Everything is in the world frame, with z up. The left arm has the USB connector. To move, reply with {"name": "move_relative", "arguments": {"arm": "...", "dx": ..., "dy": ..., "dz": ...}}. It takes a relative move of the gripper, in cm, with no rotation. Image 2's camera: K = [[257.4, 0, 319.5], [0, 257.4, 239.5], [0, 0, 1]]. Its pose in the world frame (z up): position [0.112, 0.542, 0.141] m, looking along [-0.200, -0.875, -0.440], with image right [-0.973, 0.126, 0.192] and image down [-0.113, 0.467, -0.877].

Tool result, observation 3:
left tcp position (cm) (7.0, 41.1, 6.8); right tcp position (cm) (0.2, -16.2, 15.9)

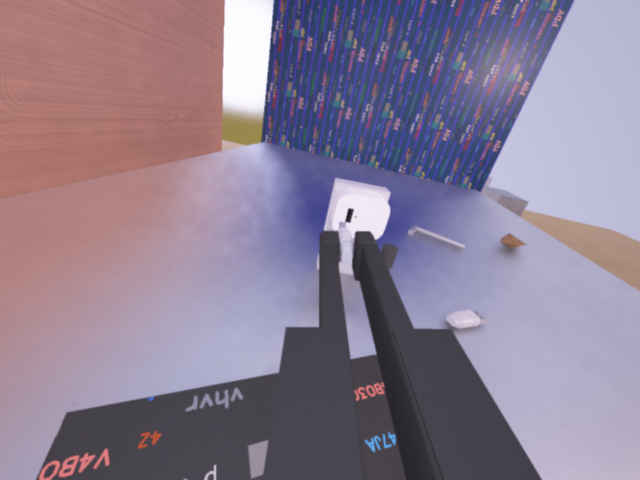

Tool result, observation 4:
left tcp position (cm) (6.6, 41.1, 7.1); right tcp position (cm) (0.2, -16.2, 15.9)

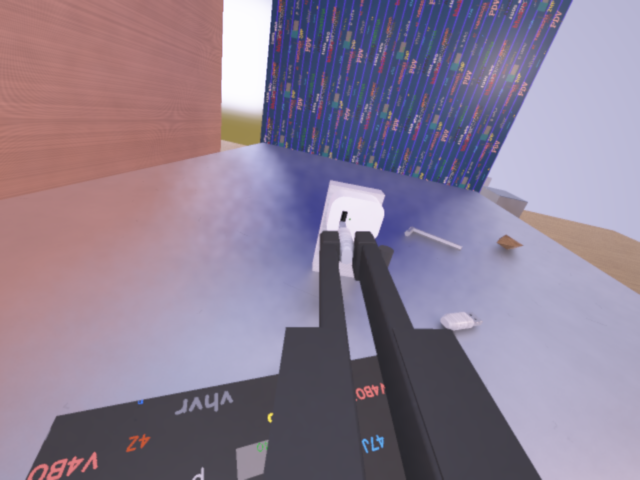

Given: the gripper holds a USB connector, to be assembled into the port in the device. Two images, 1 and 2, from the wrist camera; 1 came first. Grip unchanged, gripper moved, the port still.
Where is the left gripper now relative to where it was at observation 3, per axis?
(-0.4, 0.0, 0.3)

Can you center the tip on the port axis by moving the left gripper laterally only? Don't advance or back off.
{"name": "move_relative", "arguments": {"arm": "left", "dx": -0.5, "dy": 0.1, "dz": -0.3}}
